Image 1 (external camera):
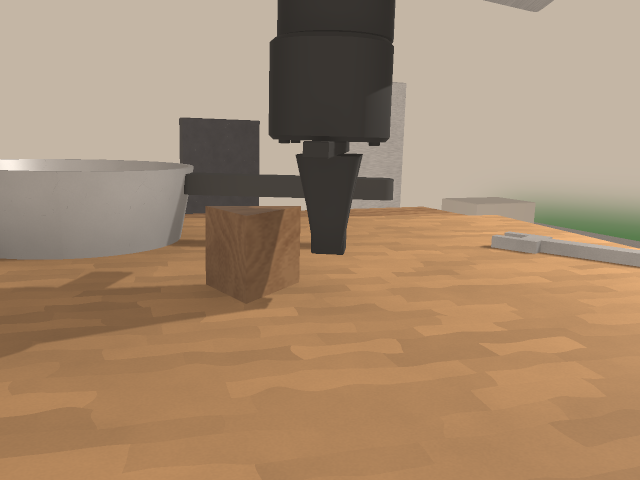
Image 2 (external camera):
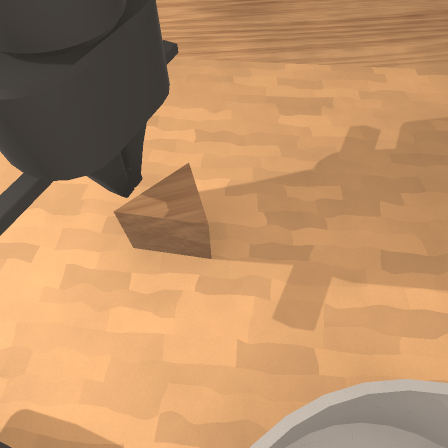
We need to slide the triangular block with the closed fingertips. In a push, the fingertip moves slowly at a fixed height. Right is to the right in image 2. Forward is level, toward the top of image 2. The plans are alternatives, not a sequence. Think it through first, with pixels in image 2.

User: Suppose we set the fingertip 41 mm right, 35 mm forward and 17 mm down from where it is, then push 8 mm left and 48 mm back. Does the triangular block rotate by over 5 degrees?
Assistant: Center of mass: [175, 218]
Path: [198, 159] to [182, 217]
The line of the push goes through the center of mass.
The fingertip meets that side 51° from head-on, so it slides along it, and the force ends up left of the center of mass.
That turns it clockwise.
Answer: Yes.

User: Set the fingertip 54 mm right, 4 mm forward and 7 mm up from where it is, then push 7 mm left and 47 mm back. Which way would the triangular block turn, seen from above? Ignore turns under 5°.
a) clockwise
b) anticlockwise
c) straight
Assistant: Center of mass: [175, 218]
Path: [214, 170] to [198, 242]
Looking along the push, its line passes 17 mm left of the center of mass.
Pushing on the left turns it clockwise.
Answer: a
